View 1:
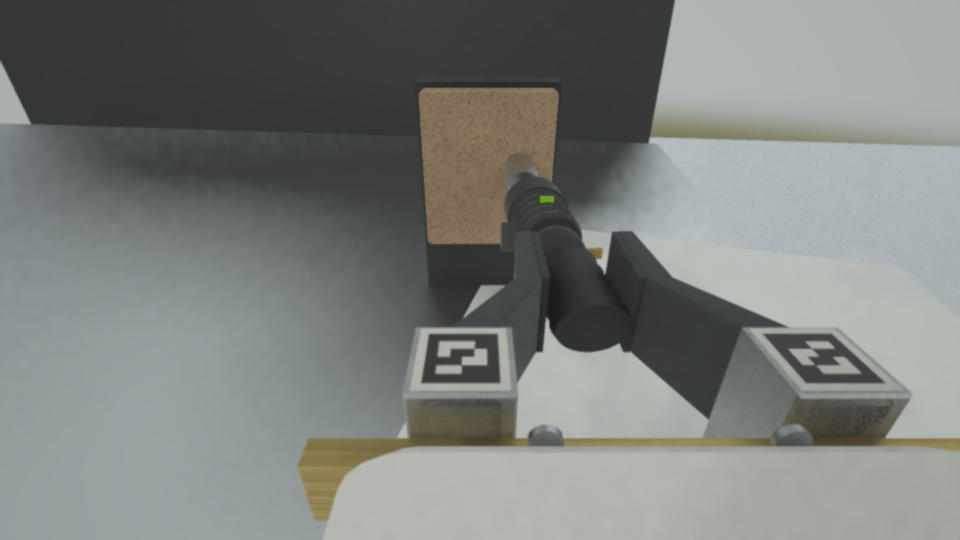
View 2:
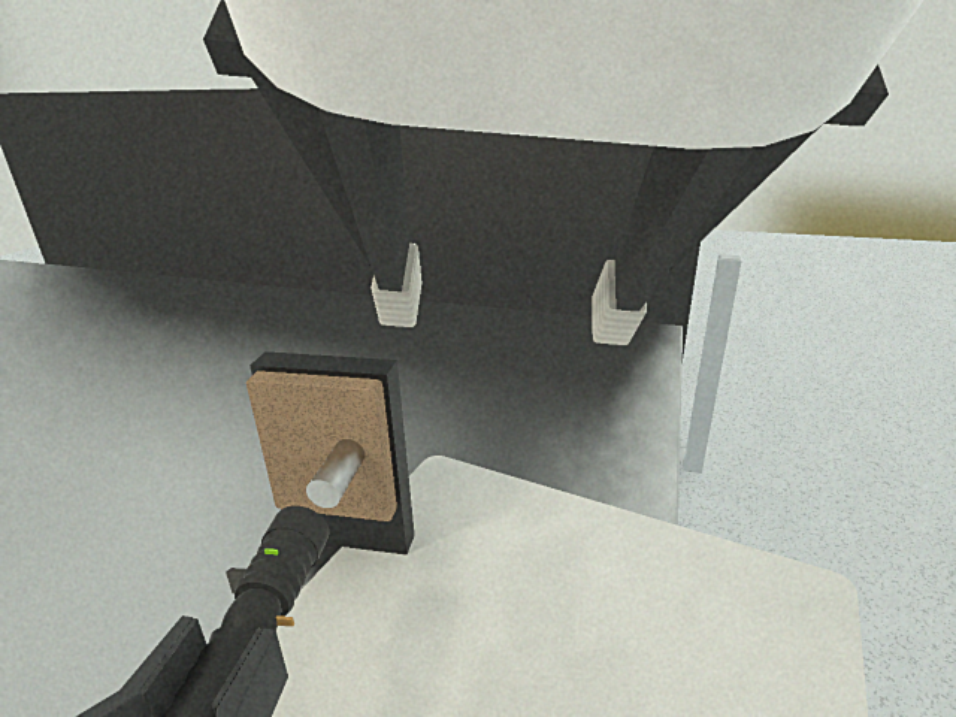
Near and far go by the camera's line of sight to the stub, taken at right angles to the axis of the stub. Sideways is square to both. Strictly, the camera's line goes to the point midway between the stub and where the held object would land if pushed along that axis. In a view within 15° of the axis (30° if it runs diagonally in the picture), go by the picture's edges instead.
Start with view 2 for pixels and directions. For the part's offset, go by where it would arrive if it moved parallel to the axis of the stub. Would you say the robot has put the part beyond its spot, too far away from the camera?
No
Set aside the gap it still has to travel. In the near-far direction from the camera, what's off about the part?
It's too near the camera.
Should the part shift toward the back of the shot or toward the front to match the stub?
Toward the back
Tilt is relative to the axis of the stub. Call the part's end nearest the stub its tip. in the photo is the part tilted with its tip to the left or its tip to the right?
left
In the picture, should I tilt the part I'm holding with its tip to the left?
No
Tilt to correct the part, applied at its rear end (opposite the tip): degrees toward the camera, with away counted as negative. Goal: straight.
-3°
